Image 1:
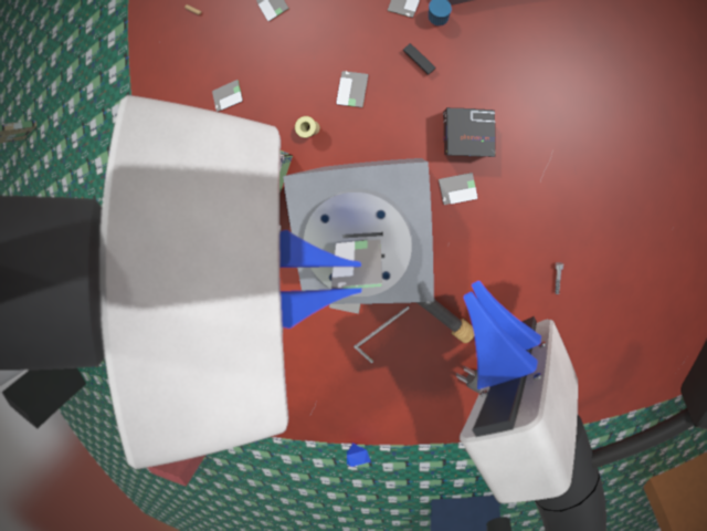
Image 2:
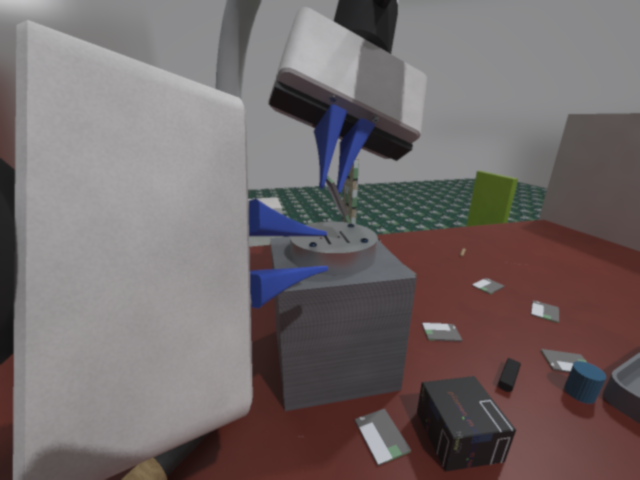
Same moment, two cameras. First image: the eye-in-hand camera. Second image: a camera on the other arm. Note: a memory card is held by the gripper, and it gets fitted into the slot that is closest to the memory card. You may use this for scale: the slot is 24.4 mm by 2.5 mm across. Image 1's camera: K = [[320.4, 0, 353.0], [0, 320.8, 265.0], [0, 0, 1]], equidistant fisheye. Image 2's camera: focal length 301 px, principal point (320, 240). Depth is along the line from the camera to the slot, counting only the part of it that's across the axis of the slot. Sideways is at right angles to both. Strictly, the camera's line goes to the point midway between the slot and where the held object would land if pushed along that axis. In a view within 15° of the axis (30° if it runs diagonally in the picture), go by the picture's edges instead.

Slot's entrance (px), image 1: (362, 235)
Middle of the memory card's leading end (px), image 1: (358, 242)
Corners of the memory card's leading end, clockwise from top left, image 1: (336, 243), (380, 239), (380, 242), (337, 246)
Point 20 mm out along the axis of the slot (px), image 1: (357, 245)
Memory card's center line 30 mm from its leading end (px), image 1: (356, 283)
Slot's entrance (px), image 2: (344, 236)
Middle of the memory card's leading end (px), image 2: (344, 216)
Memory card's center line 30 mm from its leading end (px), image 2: (329, 180)
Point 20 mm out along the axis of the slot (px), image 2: (344, 210)
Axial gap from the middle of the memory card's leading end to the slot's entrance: 15.4 mm
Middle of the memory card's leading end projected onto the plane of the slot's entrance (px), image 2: (344, 236)
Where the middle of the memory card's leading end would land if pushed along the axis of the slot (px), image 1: (362, 235)
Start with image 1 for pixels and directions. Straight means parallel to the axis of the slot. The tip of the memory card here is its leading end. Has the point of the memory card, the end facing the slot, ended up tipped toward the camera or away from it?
Toward the camera
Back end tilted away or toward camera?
away
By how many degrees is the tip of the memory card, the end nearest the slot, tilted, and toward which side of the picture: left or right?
17° to the left
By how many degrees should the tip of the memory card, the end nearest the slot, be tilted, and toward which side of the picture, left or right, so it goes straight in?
17° to the right
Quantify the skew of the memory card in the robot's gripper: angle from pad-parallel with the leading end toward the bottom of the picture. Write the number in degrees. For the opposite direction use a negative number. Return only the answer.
-46
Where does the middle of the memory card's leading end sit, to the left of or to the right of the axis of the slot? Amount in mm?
0.0 mm
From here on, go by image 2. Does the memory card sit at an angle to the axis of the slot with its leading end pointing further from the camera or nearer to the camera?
Further
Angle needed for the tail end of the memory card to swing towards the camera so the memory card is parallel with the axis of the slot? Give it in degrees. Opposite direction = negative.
-12
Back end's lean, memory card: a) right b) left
b
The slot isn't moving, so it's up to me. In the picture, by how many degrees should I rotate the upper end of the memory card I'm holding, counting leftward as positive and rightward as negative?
-22°
